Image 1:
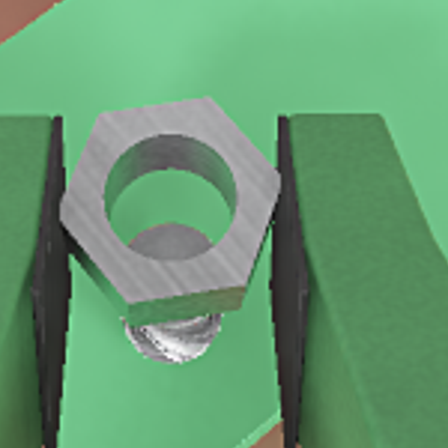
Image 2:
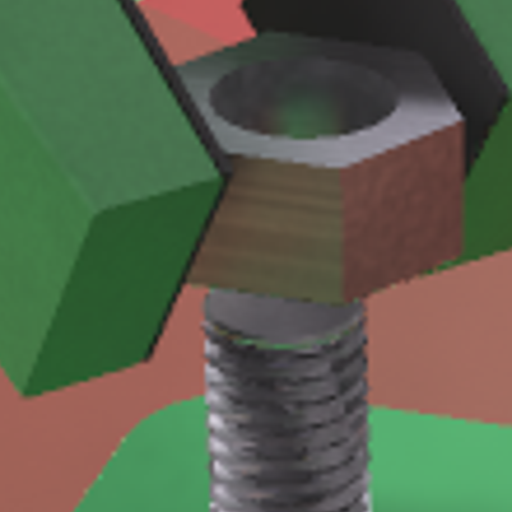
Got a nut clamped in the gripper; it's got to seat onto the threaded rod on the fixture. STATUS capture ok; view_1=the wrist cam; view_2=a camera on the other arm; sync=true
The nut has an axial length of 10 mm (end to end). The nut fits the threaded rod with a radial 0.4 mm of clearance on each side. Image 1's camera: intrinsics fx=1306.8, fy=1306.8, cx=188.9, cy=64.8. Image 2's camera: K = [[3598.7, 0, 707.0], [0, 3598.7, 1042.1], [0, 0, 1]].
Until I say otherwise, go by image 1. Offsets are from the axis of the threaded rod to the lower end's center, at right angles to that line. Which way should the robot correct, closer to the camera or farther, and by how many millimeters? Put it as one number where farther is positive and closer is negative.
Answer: -3 mm
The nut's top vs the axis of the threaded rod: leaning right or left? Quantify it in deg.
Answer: 0°
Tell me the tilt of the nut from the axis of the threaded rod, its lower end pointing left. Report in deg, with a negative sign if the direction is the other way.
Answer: 0
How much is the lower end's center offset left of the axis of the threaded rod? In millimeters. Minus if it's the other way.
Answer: 0
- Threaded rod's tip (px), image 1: (171, 273)
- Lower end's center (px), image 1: (170, 228)
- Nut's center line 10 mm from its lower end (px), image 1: (170, 197)
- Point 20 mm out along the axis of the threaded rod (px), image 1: (171, 216)
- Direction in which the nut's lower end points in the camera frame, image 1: [-0.01, 0.41, 0.91]
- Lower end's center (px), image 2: (307, 236)
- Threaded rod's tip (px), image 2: (284, 301)
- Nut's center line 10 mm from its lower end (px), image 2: (303, 100)
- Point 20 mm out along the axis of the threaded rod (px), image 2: (275, 32)
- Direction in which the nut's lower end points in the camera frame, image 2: [-0.05, 0.78, 0.63]
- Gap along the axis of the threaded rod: 6 mm
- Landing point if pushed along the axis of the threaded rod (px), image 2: (309, 318)
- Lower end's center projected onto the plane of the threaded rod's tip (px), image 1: (170, 245)
